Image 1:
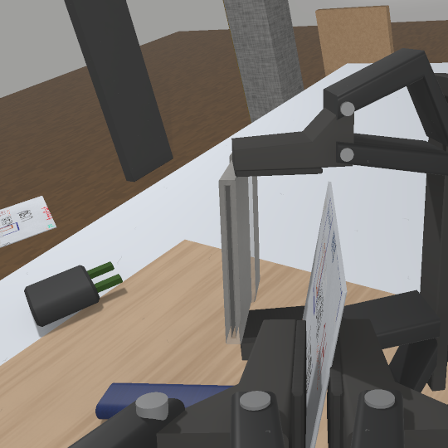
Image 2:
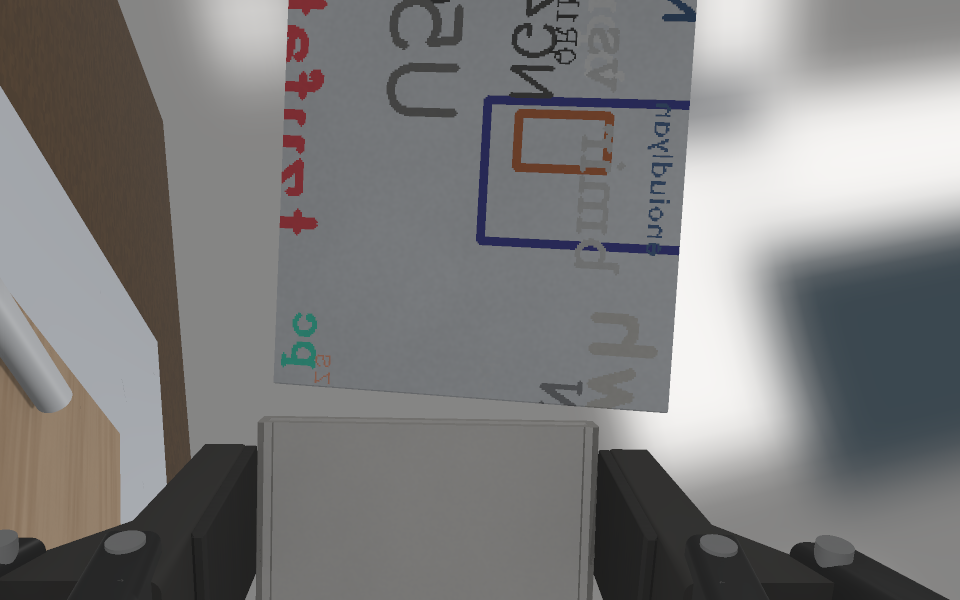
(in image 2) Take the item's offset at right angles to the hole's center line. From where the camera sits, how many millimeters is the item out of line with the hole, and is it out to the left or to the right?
5 mm, to the right

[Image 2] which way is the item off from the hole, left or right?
right

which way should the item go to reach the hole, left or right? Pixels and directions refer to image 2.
left

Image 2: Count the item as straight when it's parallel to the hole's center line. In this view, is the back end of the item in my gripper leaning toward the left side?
No

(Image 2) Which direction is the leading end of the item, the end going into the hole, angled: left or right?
left

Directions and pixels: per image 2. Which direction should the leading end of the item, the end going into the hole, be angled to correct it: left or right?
right

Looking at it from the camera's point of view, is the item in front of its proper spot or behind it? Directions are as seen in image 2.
front

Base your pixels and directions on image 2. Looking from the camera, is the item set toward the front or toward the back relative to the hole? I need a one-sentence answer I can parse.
It is set toward the front.
